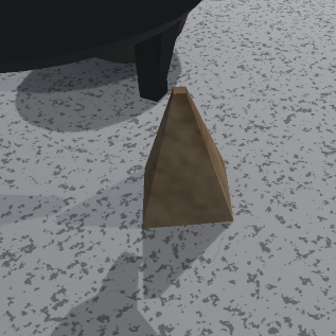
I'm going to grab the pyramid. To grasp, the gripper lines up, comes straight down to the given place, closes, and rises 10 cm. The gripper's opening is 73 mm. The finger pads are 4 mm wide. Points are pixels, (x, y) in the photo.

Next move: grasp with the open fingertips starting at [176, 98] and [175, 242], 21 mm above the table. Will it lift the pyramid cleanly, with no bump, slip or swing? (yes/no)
yes
